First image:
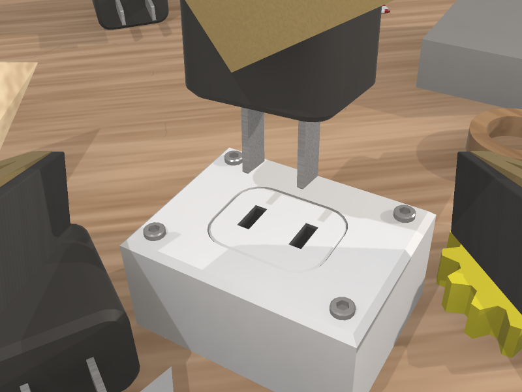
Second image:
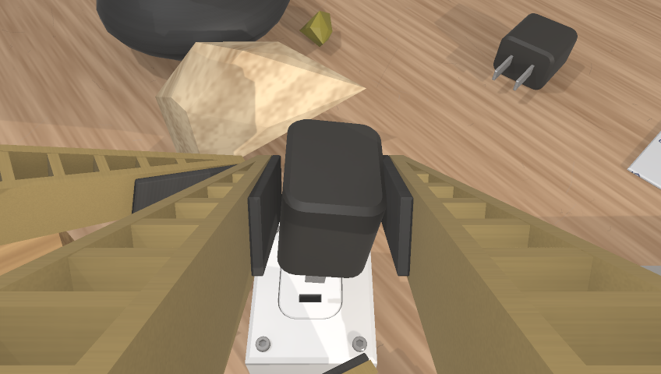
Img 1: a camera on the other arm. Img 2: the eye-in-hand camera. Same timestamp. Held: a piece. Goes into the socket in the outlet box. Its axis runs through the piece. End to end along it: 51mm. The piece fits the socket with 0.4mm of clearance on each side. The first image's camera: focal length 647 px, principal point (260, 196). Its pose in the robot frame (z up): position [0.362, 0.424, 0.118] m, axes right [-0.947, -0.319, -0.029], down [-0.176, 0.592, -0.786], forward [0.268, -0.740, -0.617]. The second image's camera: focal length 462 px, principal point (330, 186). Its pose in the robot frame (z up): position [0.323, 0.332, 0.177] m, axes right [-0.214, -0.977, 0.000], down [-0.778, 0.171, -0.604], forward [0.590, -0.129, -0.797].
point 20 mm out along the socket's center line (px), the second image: (308, 253)
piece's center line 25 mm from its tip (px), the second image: (323, 220)
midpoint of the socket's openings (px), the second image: (310, 281)
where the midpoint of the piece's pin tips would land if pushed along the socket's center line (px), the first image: (280, 221)

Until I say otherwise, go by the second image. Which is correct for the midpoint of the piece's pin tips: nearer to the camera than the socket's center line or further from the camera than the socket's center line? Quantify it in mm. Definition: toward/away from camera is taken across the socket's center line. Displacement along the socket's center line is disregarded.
further, 0.1 mm
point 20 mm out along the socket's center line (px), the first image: (276, 148)
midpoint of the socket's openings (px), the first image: (277, 226)

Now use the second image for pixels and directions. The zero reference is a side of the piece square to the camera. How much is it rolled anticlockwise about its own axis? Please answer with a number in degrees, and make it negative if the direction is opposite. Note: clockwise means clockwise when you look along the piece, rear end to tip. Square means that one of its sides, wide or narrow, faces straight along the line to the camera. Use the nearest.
8.9
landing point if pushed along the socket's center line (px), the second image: (315, 280)
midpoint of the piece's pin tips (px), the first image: (280, 175)
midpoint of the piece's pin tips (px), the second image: (314, 264)

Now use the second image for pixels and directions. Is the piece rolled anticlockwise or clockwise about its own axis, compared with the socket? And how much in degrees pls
0.0°
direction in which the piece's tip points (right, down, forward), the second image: [-0.13, 0.64, 0.76]

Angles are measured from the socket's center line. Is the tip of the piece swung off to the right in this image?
No.

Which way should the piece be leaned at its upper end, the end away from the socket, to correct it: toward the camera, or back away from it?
Toward the camera

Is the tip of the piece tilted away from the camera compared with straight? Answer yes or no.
no
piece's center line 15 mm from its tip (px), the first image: (280, 106)

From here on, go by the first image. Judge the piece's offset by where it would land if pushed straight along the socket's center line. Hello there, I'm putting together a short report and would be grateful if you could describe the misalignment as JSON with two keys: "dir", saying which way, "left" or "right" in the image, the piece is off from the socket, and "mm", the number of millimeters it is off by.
{"dir": "right", "mm": 0.7}

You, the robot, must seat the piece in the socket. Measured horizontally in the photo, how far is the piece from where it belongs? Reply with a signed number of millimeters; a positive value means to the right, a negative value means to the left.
+0.7 mm

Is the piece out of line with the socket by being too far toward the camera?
No
